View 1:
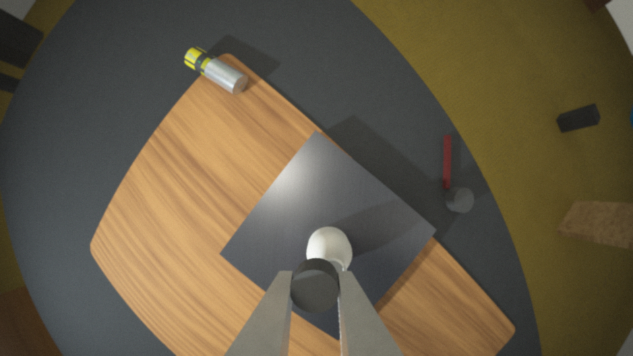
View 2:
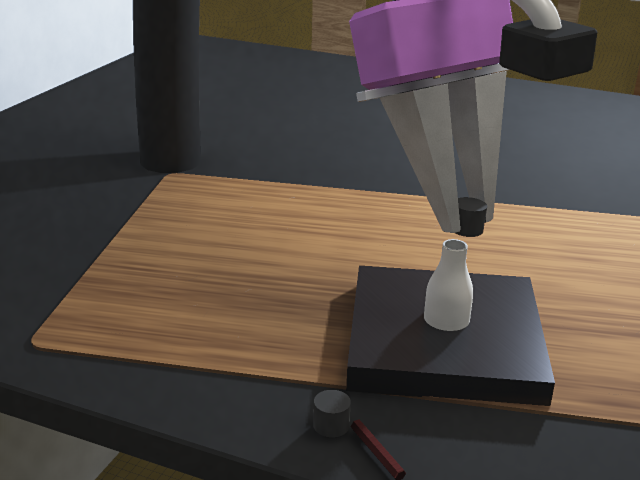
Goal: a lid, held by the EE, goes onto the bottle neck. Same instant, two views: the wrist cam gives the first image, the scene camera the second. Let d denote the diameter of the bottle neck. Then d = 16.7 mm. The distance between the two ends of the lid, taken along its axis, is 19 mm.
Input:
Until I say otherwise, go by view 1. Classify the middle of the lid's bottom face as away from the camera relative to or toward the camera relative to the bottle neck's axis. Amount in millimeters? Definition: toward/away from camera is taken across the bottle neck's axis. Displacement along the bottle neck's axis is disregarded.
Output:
toward, 1 mm
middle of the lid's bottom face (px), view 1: (316, 277)
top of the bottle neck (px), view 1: (331, 272)
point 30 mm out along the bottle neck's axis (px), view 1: (334, 295)
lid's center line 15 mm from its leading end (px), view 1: (314, 288)
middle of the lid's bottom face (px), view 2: (466, 229)
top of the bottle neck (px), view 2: (455, 244)
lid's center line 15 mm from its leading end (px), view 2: (469, 209)
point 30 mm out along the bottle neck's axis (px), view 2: (459, 204)
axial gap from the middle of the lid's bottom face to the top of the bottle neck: 9 mm
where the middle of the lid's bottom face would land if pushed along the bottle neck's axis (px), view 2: (465, 242)
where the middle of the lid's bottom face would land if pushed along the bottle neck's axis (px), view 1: (316, 271)
